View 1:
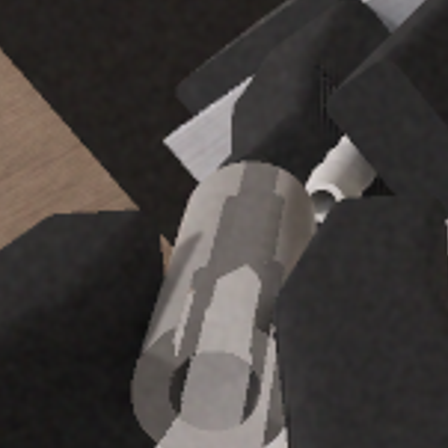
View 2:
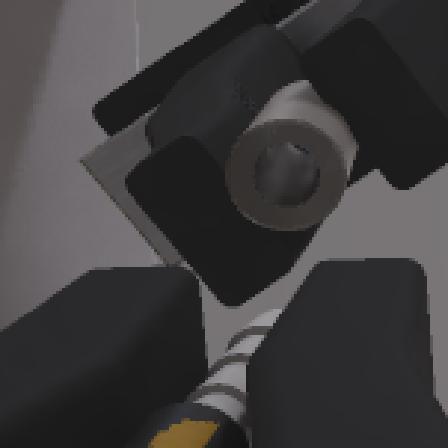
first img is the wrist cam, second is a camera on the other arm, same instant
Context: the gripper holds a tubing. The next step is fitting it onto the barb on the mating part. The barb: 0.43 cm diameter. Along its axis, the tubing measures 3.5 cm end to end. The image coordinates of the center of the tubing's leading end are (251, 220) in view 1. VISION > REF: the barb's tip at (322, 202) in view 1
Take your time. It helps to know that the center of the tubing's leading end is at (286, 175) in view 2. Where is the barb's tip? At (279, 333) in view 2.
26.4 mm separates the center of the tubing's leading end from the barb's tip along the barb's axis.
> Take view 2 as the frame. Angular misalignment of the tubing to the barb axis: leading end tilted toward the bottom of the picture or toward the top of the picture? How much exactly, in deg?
up, 6°
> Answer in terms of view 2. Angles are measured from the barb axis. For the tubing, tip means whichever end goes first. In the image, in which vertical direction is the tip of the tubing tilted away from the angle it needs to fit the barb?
Up
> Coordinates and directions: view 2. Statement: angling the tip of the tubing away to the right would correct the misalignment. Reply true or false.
false
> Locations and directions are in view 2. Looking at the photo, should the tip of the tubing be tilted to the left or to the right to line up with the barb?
To the left.
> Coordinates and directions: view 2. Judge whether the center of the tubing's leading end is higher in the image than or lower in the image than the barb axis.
higher
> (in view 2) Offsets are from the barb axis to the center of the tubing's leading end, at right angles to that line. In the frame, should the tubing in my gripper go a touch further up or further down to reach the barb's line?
down
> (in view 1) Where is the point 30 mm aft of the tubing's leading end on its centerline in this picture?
(220, 363)
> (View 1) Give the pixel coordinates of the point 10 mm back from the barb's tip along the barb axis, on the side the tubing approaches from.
(294, 237)
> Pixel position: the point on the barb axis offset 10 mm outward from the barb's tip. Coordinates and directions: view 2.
(311, 289)
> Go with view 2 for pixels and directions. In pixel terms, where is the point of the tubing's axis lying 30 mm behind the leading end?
(308, 133)
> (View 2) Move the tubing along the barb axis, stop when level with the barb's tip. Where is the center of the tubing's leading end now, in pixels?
(199, 272)
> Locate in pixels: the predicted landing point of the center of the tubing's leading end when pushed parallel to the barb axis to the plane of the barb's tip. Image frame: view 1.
(333, 128)
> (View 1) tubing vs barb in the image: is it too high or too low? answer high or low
high
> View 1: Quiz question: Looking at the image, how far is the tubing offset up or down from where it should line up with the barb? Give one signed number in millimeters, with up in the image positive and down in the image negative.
+6.1 mm
